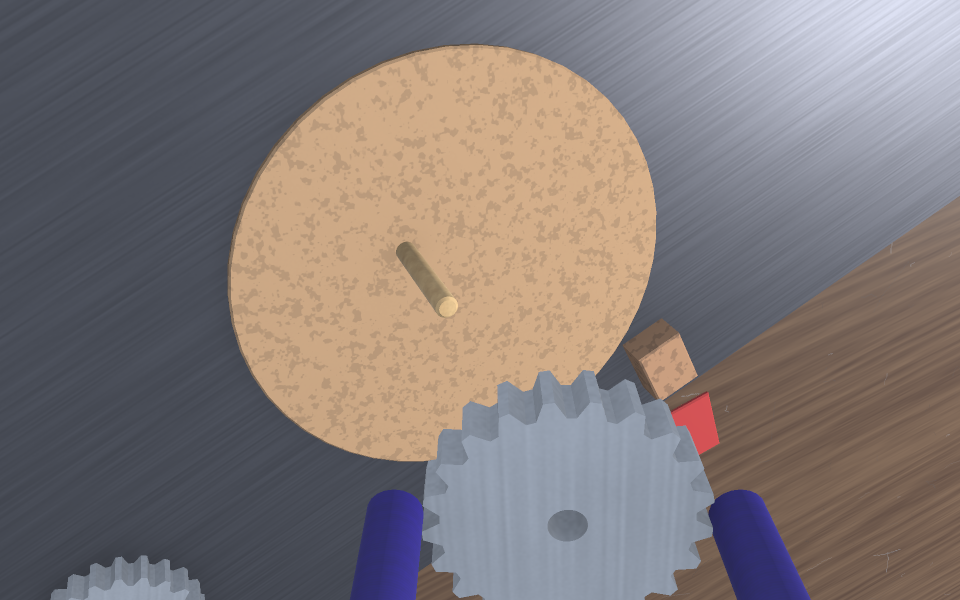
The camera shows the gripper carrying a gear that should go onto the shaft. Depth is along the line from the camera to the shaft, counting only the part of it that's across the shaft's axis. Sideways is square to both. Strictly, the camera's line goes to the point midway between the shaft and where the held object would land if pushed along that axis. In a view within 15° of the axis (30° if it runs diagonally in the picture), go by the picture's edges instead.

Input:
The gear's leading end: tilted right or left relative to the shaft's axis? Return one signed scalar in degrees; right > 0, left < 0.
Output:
17

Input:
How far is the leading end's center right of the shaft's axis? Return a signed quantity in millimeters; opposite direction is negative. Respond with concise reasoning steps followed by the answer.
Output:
Leading end at (562, 488), shaft at (447, 308)
Gap along the axis ≈ 69.5 mm
Pushed straight on, it lands at (437, 311)
Its miss has a component of 9.5 px left
Scale that way ≈ 4.08 px/mm
Offset = 9.5 / 4.08 = 2.3 mm
So: -2.3

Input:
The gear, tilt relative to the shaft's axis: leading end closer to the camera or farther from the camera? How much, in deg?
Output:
farther, 12°

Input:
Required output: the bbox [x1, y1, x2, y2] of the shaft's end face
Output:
[439, 300, 456, 316]

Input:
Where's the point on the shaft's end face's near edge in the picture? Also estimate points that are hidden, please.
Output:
(443, 302)

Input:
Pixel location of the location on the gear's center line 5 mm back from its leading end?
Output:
(564, 507)

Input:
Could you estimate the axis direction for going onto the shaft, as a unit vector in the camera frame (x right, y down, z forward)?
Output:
[-0.35, -0.43, 0.83]

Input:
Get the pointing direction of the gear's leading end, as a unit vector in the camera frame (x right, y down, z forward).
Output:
[0.00, -0.43, 0.90]

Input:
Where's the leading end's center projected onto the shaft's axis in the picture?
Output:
(575, 483)
